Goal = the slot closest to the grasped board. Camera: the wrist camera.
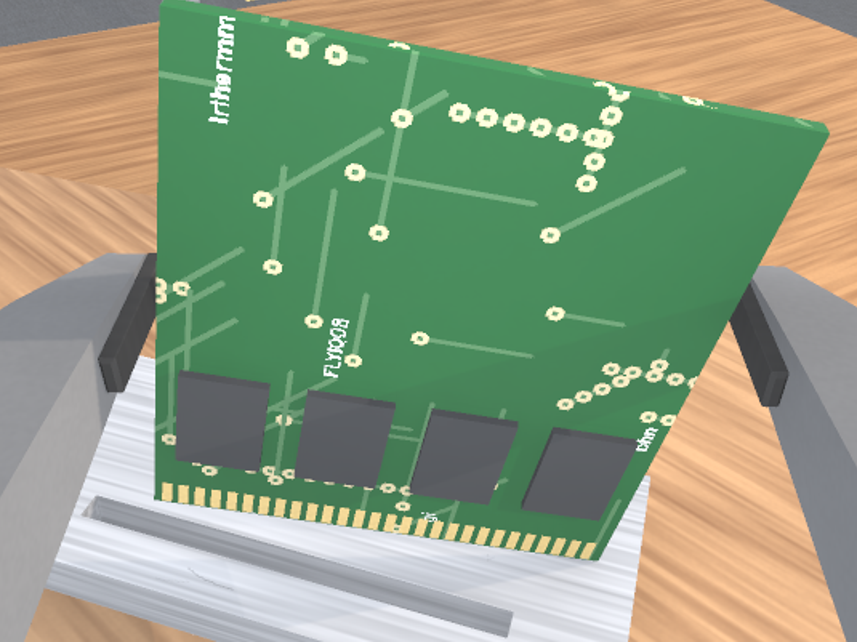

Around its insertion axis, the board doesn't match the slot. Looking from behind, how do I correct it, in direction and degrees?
Clockwise by 16°
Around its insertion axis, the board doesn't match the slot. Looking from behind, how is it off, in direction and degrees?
Counter-clockwise by 16°
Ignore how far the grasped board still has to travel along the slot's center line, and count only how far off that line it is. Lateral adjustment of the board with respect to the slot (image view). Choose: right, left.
Left
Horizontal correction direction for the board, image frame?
left
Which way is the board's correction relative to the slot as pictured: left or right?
Left
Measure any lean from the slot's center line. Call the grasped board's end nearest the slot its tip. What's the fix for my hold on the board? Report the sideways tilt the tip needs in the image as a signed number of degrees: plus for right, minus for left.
9°
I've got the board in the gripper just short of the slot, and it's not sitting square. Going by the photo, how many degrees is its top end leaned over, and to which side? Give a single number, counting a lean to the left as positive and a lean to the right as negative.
-9°
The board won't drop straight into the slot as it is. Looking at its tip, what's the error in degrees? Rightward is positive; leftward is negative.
-9°
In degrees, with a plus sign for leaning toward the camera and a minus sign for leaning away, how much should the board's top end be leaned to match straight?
-5°
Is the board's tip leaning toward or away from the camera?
It's leaning away from the camera.
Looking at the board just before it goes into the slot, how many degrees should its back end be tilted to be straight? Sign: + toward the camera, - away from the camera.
-5°
